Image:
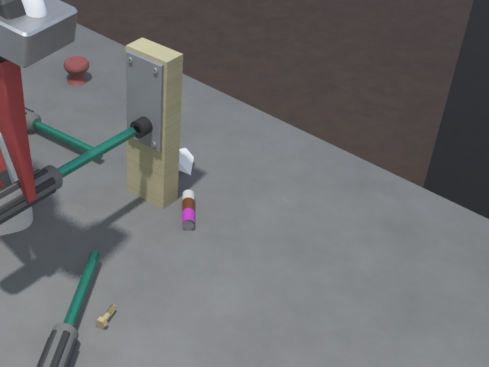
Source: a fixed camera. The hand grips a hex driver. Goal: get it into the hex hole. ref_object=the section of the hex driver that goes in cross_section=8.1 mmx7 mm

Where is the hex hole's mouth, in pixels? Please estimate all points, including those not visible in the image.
(136, 130)
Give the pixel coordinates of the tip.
(132, 131)
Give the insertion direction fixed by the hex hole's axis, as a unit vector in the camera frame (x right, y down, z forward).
[0.66, -0.46, 0.59]
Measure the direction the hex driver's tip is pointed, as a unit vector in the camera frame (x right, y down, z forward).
[0.66, -0.45, 0.60]
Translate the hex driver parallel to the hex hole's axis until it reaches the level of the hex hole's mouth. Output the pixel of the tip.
(135, 129)
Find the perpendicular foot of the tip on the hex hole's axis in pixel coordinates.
(134, 131)
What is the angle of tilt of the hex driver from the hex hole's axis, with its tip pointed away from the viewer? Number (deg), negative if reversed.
0
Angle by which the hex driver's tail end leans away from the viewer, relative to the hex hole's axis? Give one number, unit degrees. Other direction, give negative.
0
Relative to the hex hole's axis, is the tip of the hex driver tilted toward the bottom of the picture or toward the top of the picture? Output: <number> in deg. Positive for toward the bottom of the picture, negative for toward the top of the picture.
0
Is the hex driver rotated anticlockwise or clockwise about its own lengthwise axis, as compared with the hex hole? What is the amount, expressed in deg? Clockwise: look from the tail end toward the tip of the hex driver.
Can't tell exactly from this view: probably between 6 degrees clockwise and 31 degrees anticlockwise. A closer look or another angle would help.
